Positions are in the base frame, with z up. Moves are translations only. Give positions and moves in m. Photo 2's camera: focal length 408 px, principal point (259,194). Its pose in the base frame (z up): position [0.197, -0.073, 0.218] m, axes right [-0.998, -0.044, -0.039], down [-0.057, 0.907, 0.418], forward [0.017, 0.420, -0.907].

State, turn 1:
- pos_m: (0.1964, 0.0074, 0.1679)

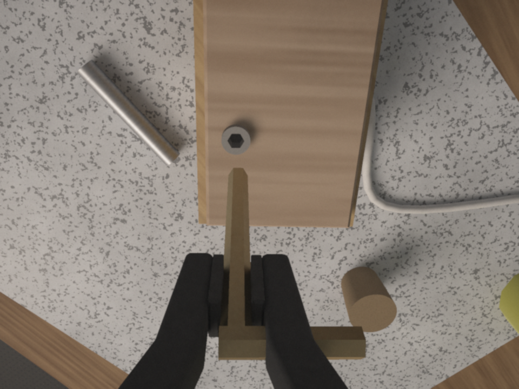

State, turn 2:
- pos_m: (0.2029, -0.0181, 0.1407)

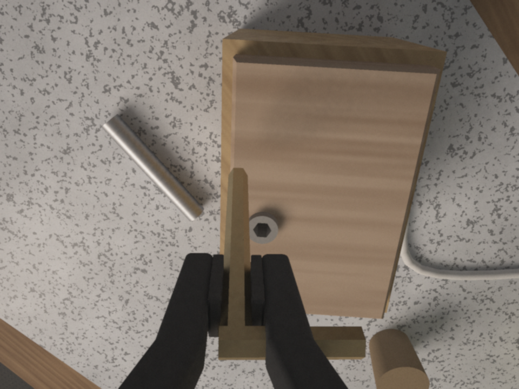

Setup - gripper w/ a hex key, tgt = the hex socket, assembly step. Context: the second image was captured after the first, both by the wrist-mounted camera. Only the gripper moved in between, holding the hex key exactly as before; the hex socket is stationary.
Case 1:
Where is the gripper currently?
(0.2029, -0.0181, 0.1407)
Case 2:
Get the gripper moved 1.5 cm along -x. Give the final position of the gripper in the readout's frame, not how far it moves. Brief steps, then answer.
Now at (0.2029, -0.0181, 0.1407)
Move by (-0.0150, 0.0000, 0.0000)
x: 0.2029 - 0.0150 = 0.1879
y: -0.0181 + 0.0000 = -0.0181
z: 0.1407 + 0.0000 = 0.1407
Answer: (0.1879, -0.0181, 0.1407)
